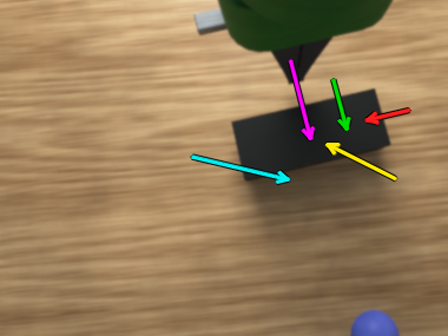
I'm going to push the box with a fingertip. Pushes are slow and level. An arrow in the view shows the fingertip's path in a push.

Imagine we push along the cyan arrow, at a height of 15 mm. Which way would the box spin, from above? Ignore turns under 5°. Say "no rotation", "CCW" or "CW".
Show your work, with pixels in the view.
The push goes from [193, 157] to [287, 179].
In the view, it goes mostly right.
The center of mass is at [309, 136].
The push's line passes below the center of mass.
Pushing right, below the center of mass, turns it counterclockwise.
Answer: CCW
